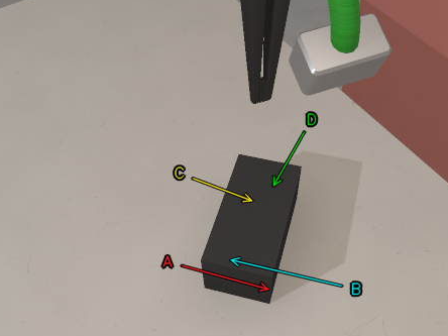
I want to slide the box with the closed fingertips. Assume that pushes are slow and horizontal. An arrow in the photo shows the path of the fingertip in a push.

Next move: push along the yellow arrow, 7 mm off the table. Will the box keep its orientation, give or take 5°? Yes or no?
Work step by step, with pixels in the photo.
The push goes from (192, 178) to (251, 200).
In the photo, it goes mostly right.
The center of mass is at (253, 226). Projected to the push's height, it's at (253, 235).
The push's line passes above the center of mass.
Pushing right, above the center of mass, turns it clockwise.
Answer: No
